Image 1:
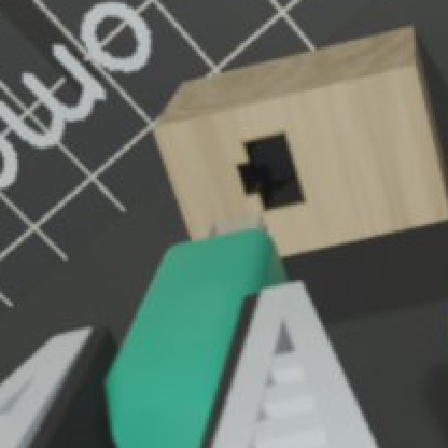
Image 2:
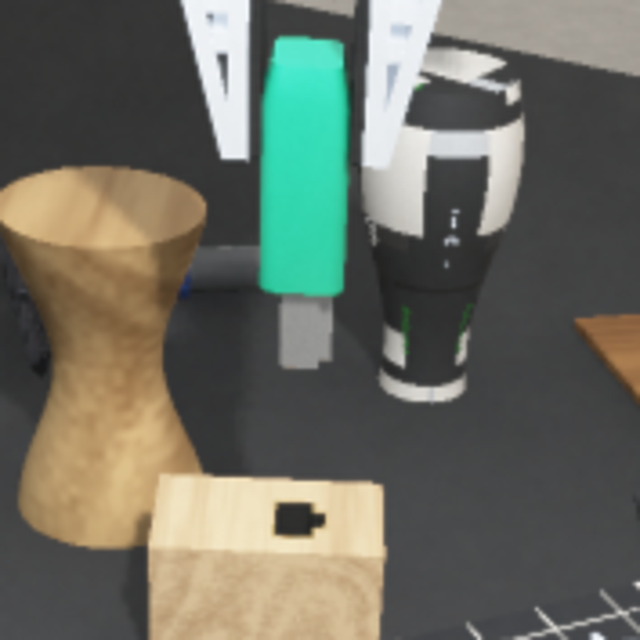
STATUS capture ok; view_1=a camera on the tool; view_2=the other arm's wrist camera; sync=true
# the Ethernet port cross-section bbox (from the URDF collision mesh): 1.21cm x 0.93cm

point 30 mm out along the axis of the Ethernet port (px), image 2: (298, 375)
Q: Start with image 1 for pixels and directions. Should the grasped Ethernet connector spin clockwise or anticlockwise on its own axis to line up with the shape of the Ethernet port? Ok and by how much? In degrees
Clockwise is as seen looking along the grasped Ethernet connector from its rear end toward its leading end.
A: 0°
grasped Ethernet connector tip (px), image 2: (299, 354)
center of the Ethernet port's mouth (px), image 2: (294, 519)
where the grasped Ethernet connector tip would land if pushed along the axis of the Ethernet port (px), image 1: (274, 172)
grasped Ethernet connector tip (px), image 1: (250, 254)
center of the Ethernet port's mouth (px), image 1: (274, 172)
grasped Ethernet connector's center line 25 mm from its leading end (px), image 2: (303, 217)
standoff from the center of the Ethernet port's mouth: 34.2 mm
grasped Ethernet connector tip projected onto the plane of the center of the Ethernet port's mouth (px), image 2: (293, 519)
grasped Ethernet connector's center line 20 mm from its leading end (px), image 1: (231, 319)
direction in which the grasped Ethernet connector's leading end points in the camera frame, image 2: [-0.07, 0.79, 0.61]
